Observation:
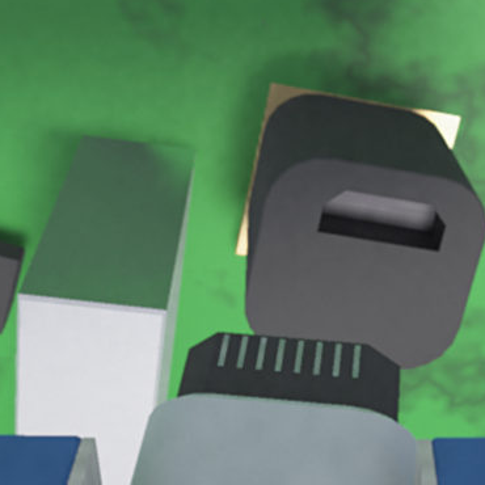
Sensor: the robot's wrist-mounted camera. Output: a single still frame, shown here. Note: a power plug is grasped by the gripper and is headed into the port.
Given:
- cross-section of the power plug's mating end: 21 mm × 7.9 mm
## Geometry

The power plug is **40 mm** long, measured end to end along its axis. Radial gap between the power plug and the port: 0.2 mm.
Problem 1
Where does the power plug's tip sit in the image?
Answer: (294, 359)

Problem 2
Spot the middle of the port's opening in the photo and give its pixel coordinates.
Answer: (384, 220)

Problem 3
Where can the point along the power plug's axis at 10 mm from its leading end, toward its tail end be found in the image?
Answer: (280, 454)

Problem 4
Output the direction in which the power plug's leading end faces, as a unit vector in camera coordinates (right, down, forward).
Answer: [0.11, -0.64, 0.76]

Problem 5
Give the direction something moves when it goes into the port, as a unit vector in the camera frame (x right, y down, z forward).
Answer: [-0.05, -0.31, 0.95]

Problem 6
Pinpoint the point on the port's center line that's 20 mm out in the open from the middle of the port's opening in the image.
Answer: (401, 278)

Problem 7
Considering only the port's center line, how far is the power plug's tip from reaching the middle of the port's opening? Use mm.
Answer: 61.1 mm

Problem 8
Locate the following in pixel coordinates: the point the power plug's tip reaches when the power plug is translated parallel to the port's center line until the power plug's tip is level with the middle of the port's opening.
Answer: (280, 143)

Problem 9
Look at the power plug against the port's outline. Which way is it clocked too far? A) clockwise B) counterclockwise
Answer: B

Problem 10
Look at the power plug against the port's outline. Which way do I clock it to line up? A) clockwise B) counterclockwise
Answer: A

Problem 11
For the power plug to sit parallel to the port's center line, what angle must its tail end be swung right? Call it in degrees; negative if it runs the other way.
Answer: 13

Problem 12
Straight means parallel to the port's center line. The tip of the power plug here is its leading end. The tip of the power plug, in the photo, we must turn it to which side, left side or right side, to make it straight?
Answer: left

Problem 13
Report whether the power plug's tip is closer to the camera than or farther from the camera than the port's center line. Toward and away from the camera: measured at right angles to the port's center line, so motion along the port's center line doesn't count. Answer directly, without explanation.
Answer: Closer

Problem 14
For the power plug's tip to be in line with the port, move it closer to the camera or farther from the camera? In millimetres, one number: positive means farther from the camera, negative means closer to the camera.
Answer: 17.1

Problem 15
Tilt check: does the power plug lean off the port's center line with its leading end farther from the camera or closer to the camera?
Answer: Closer

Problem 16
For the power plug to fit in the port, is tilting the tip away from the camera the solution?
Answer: Yes
